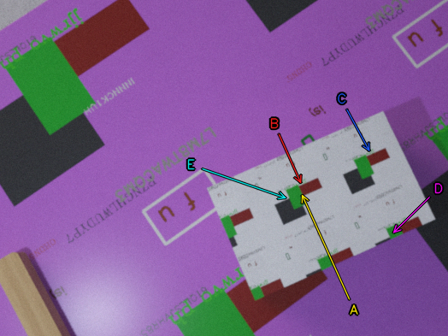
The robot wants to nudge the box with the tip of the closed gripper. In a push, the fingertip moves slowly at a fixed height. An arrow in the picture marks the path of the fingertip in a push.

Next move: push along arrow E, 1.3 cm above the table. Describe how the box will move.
It slides, and turns counterclockwise by about 20° (seen from above).
